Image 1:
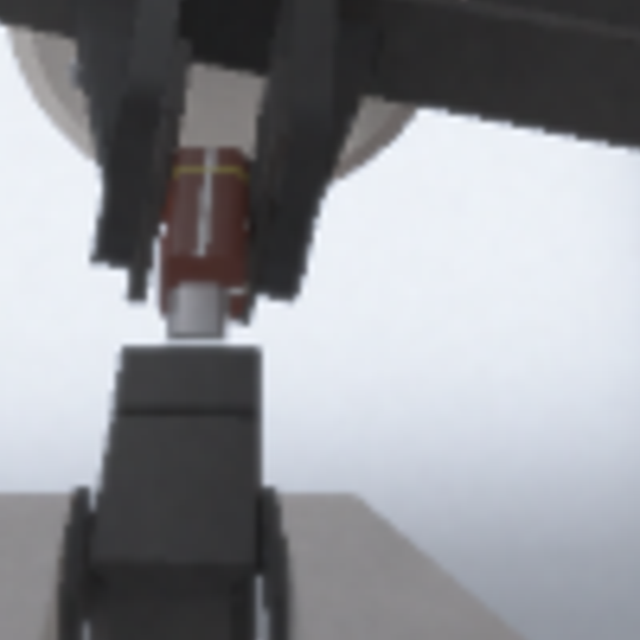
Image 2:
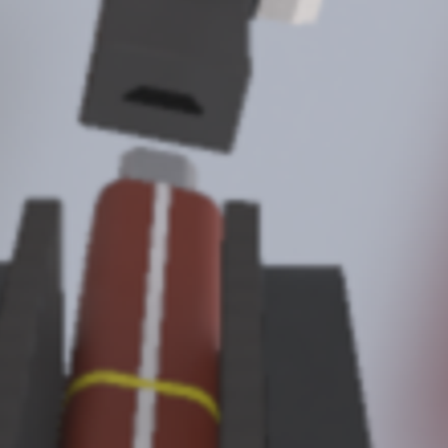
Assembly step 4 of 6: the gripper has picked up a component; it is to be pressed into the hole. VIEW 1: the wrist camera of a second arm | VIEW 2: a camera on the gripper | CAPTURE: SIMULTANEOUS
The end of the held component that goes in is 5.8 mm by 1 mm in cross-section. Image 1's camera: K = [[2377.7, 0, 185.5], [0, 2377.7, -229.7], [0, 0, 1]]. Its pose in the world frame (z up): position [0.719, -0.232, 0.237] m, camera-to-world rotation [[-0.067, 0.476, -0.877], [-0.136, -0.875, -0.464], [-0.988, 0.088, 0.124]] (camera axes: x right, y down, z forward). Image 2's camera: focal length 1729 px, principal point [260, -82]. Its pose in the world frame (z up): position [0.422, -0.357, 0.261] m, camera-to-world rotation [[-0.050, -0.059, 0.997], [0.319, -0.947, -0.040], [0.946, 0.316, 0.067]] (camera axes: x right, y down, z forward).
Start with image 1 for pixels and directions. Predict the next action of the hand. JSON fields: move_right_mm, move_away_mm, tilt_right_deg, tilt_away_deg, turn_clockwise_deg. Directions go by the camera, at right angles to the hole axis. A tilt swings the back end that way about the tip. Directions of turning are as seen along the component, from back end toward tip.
{"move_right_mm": 0.1, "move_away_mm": 0.0, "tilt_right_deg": 0, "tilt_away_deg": 0, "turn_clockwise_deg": 0}
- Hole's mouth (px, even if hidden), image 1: [192, 385]
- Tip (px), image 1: [195, 337]
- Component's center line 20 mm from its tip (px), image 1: [203, 251]
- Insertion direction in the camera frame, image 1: [-0.05, 0.21, -0.98]
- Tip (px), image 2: [160, 156]
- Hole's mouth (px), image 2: [164, 99]
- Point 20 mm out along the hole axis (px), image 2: [153, 227]
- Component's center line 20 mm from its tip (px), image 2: [147, 304]
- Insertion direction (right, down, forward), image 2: [-0.01, -0.34, 0.94]
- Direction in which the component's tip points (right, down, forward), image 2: [-0.01, -0.34, 0.94]
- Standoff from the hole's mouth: 9.6 mm
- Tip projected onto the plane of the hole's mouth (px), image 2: [165, 99]
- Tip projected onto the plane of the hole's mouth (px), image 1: [191, 384]

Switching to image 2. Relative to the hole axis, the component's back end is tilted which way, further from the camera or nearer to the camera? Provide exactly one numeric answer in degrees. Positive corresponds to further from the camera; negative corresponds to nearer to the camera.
0
